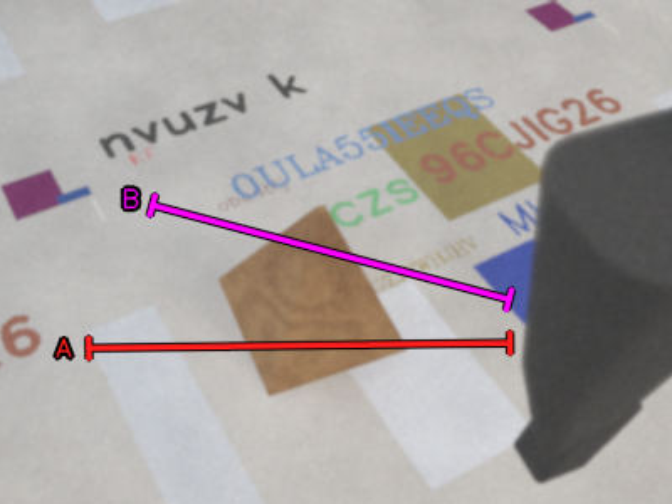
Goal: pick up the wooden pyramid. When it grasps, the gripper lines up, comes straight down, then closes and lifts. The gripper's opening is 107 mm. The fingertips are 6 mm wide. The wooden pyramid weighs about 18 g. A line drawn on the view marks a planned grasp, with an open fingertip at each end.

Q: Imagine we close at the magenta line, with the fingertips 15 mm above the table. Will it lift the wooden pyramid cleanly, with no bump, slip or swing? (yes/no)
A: no
